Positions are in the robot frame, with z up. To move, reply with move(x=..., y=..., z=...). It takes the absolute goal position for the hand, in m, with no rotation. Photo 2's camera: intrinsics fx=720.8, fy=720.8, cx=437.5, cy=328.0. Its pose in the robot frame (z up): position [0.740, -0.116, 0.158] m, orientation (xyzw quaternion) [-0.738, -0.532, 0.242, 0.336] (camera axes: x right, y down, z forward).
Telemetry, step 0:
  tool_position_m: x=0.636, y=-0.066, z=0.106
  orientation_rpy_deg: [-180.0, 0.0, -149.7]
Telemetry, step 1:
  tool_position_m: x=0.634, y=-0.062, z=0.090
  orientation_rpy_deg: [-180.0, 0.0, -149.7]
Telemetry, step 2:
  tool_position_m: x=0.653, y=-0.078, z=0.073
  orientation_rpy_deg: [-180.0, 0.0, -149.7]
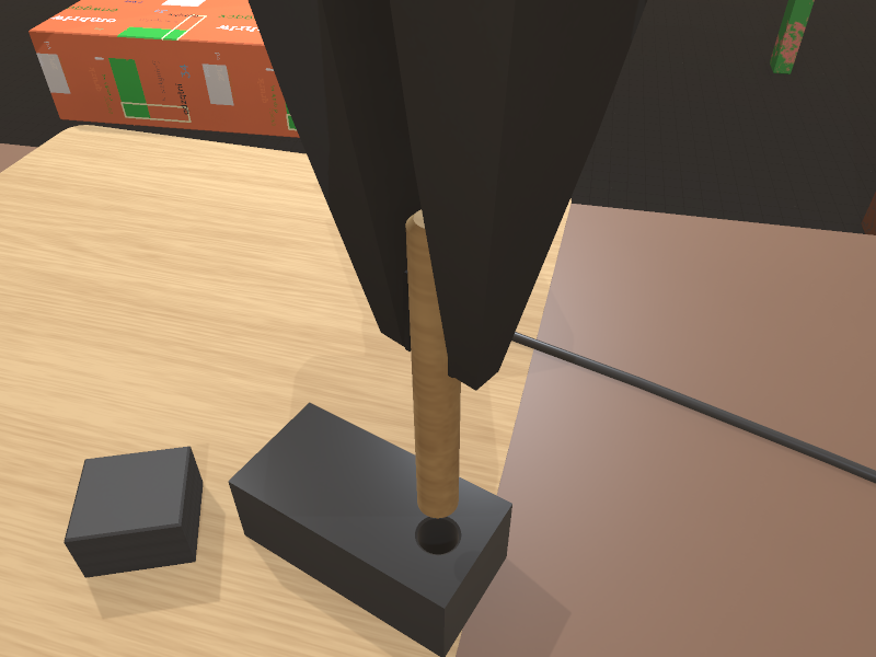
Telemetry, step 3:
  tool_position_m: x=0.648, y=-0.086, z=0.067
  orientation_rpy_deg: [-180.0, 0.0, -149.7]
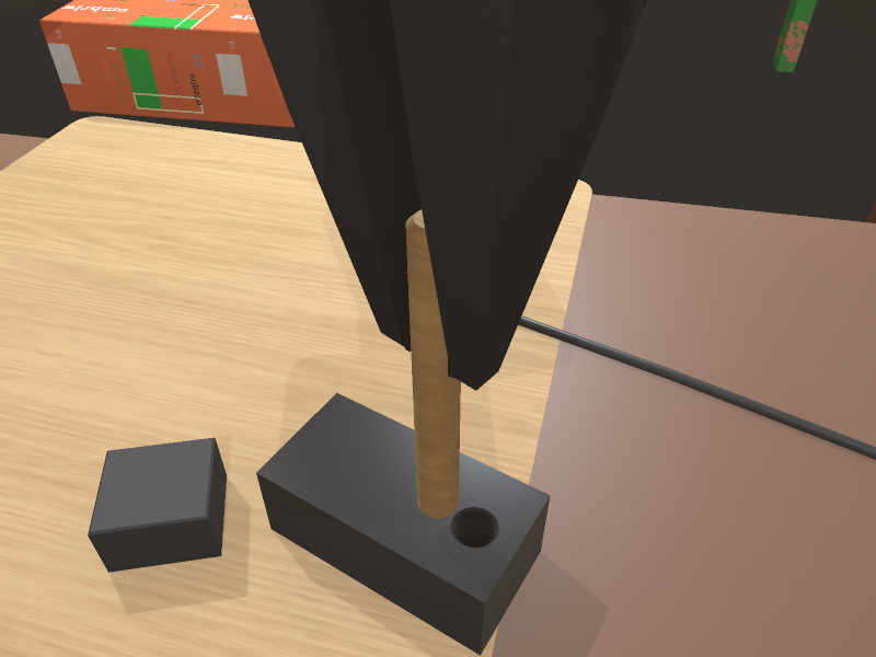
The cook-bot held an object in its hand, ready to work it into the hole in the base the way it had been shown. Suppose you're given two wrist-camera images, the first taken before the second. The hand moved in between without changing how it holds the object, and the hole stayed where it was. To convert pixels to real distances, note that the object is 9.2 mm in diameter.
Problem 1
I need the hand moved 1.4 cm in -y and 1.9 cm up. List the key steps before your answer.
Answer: Now at x=0.648, y=-0.086, z=0.067
Move by x=0.000, y=-0.014, z=0.019
x: 0.648 + 0.000 = 0.648
y: -0.086 - 0.014 = -0.100
z: 0.067 + 0.019 = 0.086
So: move(x=0.648, y=-0.100, z=0.086)
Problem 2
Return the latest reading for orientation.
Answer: [-180.0, 0.0, -149.7]
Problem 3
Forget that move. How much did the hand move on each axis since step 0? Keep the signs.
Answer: x=0.012, y=-0.020, z=-0.039
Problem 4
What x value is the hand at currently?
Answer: 0.648
